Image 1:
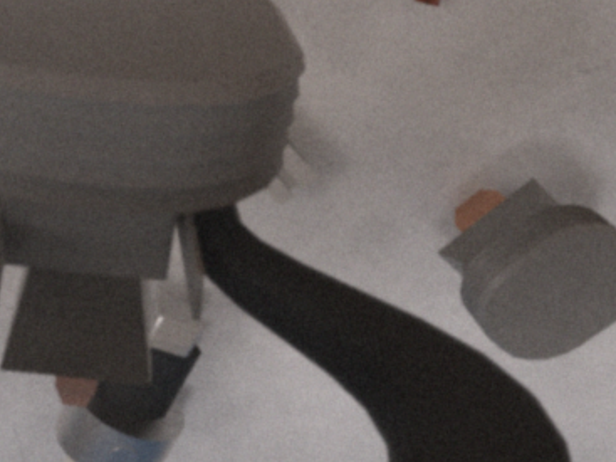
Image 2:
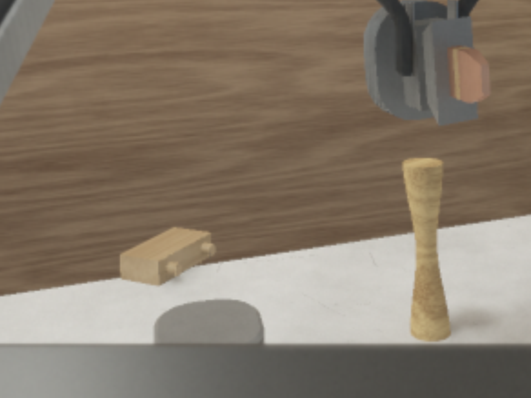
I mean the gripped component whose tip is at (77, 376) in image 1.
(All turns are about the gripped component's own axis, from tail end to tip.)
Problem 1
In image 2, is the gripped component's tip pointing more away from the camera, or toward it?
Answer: Toward

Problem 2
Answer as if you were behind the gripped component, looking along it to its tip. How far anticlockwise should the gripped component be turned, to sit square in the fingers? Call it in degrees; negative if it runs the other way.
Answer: 3.5

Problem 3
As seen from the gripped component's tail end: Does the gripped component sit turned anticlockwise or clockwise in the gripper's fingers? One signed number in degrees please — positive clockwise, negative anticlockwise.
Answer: 3.5

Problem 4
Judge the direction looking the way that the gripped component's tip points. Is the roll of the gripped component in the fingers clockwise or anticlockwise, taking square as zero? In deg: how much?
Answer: Clockwise, 3.5 degrees
